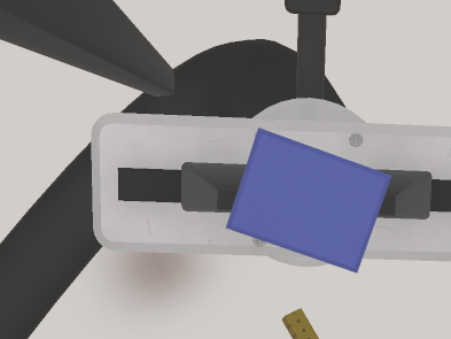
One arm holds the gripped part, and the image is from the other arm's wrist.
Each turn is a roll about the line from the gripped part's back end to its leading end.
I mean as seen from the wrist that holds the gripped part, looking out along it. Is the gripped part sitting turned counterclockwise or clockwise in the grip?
counterclockwise
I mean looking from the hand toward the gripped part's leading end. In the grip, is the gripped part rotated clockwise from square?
no
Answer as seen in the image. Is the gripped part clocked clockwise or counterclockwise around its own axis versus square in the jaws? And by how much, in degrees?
clockwise, 17°
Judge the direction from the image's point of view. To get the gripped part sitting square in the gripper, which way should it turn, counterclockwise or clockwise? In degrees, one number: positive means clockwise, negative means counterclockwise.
-17
